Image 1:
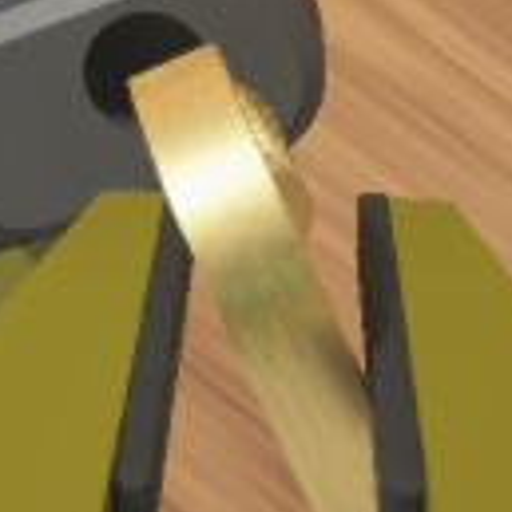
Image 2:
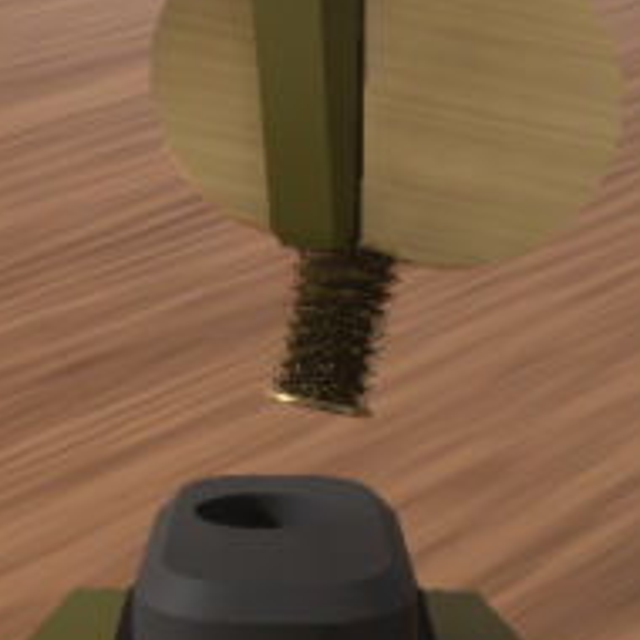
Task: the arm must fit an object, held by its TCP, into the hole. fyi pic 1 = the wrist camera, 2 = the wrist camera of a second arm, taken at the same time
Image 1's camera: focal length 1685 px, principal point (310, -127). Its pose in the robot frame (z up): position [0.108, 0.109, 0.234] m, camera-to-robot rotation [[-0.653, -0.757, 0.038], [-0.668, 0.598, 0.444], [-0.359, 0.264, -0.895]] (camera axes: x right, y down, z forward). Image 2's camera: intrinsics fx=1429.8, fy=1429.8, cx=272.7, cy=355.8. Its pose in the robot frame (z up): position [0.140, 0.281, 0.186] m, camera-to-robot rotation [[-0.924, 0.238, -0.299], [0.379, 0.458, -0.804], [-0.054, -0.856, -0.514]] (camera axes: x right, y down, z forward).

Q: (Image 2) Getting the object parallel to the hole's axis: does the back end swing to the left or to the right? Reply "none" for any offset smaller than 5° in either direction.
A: left
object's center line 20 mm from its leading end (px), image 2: (365, 176)
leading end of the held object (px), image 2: (317, 408)
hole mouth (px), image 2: (259, 510)
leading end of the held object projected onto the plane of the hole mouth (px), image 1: (218, 102)
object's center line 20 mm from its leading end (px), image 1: (265, 263)
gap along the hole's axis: 8 mm
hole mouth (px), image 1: (147, 72)

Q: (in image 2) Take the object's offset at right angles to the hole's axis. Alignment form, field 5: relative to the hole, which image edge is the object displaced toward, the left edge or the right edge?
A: Right edge

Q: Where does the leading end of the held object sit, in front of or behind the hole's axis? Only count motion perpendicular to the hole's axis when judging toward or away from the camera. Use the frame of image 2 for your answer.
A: behind

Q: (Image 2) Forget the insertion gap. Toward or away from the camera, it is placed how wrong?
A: Too far away from the camera
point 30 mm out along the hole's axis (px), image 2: (262, 140)

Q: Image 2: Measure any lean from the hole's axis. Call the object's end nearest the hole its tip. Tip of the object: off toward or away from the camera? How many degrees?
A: Toward, 10°

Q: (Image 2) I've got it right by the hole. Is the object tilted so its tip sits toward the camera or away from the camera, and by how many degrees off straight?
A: Tip toward the camera, 10°
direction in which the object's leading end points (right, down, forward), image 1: [-0.23, -0.31, 0.92]
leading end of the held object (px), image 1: (213, 134)
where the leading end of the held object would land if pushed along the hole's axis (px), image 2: (315, 496)

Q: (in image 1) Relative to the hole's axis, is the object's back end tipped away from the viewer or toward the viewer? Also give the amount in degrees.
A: away, 4°

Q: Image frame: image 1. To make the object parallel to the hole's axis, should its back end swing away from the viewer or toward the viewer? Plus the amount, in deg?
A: toward, 4°
